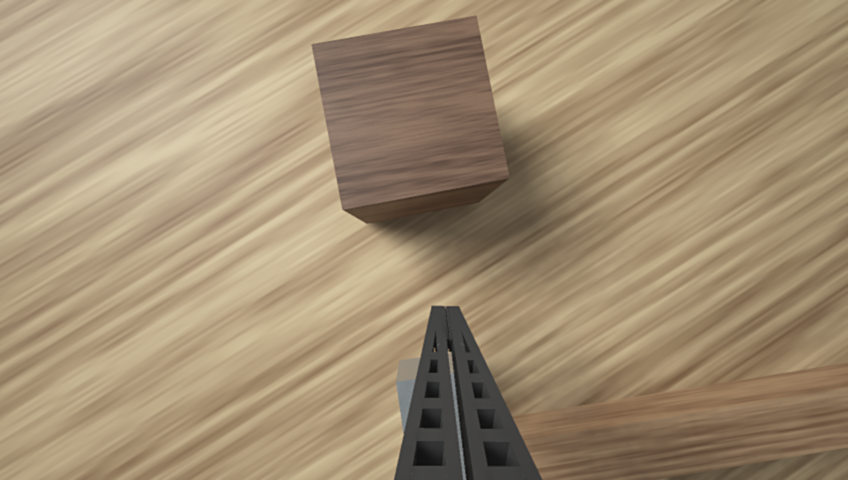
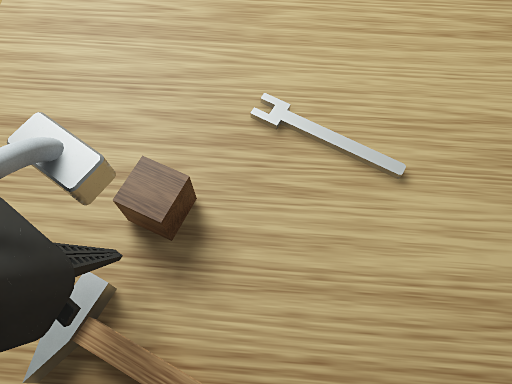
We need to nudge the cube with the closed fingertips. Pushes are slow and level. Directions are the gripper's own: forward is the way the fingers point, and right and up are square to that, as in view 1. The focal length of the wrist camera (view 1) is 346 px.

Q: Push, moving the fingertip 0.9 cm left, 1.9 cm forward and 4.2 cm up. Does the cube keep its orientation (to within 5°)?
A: Yes

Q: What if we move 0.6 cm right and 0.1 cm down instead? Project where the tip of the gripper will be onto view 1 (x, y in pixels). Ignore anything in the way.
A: (462, 314)
